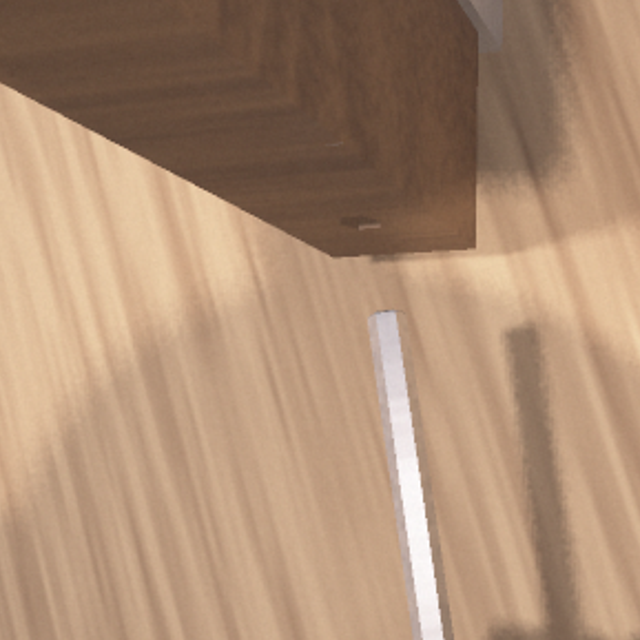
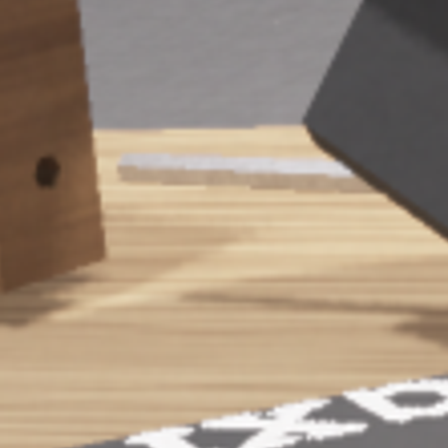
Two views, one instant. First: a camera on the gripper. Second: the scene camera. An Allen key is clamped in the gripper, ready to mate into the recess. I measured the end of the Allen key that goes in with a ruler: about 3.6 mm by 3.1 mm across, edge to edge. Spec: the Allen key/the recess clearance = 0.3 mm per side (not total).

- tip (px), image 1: (386, 313)
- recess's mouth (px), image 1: (360, 222)
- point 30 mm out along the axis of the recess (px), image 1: (353, 544)
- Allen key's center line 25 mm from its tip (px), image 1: (426, 586)
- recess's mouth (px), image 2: (47, 173)
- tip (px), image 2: (124, 167)
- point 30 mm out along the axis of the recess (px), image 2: (251, 190)
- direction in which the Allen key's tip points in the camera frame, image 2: [-0.82, -0.06, 0.57]
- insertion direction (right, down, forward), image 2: [-0.71, -0.08, 0.70]
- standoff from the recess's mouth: 8.9 mm
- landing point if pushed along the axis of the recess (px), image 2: (66, 163)
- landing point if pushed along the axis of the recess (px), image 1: (388, 219)
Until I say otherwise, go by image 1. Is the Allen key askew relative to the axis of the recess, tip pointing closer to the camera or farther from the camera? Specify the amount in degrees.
farther, 3°
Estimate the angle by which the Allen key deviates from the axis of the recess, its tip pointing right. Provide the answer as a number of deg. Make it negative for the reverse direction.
-9
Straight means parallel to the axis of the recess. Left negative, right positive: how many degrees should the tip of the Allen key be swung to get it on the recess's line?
9°
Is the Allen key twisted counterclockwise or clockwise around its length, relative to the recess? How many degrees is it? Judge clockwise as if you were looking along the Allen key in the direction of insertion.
clockwise, 20°
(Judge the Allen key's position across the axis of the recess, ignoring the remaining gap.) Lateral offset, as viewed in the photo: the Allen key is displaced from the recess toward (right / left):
Right
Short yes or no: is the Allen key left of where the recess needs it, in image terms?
No
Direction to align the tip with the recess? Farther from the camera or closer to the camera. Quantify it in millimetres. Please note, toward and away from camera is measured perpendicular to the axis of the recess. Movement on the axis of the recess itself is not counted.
farther, 1.7 mm
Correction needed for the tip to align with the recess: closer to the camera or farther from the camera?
farther
